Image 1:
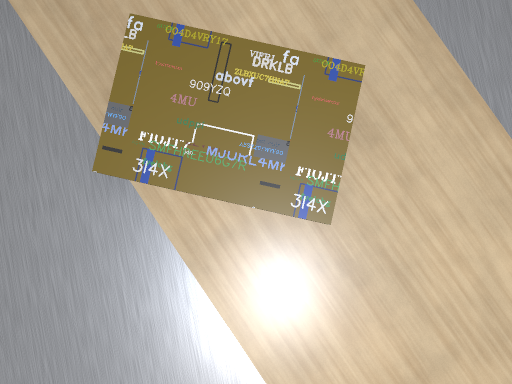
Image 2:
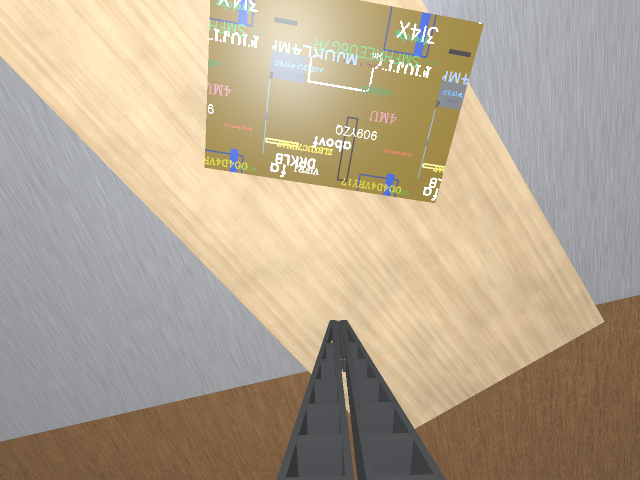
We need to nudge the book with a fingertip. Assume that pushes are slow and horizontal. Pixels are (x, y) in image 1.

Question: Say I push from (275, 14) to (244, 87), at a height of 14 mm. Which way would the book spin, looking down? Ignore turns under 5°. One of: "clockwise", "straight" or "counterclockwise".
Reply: straight
